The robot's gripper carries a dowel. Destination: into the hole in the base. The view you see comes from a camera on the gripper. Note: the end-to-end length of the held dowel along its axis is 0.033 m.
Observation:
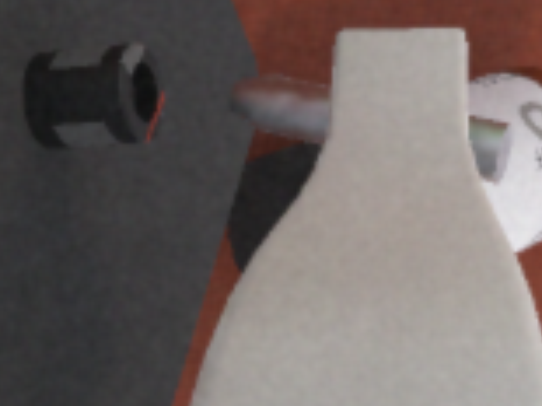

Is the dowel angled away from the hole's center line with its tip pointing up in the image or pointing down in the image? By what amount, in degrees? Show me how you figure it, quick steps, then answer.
Tip at (236, 96)
30 mm back along its center line: (476, 147)
If it were straight, that would be at (482, 74)
The difference has a component of 72.5 px down in the image
At about 8.83 px/mm, that's 72.5 / 8.83 = 8.2 mm
Its rear end leans asin(8.2 / 30) = 16° that way, so its tip points up in the image
=> Up, 16 degrees
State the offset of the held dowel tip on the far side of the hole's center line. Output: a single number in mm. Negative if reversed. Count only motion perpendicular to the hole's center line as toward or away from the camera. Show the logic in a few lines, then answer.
Tip at (236, 96), hole at (144, 92)
Gap along the axis ≈ 11.4 mm
Pushed straight in, it lands at (149, 103)
Its miss has a component of 4.0 px farther from the camera
Scale that way ≈ 3.63 px/mm
Offset = 4.0 / 3.63 = 1.1 mm
=> 1.1
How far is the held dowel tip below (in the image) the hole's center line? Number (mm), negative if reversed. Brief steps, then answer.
Tip at (236, 96), hole at (144, 92)
Gap along the axis ≈ 11.4 mm
Pushed straight in, it lands at (149, 103)
Its miss has a component of 12.2 px down in the image
Scale that way ≈ 8.25 px/mm
Offset = 12.2 / 8.25 = 1.5 mm
=> 1.5
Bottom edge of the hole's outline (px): (147, 122)
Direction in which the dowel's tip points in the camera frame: [-0.94, -0.21, 0.27]
